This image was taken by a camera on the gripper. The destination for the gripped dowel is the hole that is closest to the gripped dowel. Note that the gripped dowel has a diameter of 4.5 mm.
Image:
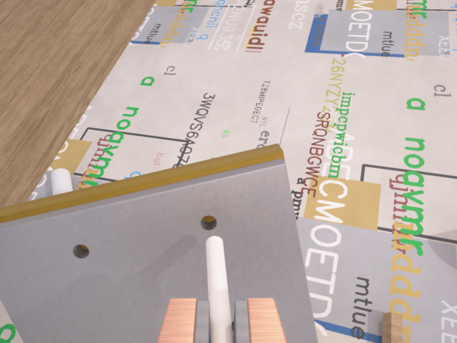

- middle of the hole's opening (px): x=208, y=222
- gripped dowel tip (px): x=214, y=242
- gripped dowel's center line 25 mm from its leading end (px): x=220, y=321
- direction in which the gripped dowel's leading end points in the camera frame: [-0.08, -0.50, 0.86]
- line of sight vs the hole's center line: 27°
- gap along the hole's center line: 9 mm
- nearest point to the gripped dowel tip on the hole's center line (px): x=208, y=238
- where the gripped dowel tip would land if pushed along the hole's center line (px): x=214, y=227
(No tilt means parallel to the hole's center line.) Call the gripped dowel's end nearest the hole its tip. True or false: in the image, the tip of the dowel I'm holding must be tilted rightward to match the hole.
True
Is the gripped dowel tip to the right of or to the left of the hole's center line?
right
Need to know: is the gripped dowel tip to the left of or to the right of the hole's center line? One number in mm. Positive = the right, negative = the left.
2
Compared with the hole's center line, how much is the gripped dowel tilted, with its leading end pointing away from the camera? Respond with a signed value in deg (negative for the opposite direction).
-10
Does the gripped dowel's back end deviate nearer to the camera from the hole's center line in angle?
no
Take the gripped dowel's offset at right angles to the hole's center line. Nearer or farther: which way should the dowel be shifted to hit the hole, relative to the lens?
Nearer
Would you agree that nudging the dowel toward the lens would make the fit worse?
No
